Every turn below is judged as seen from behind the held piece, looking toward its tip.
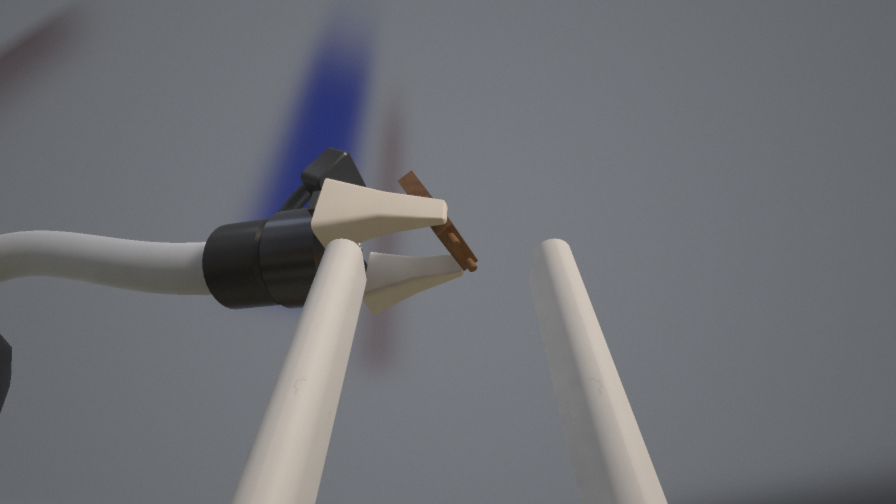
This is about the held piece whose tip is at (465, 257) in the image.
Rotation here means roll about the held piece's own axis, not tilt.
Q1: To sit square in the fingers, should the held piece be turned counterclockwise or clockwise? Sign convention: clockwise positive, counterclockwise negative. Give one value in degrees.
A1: -11
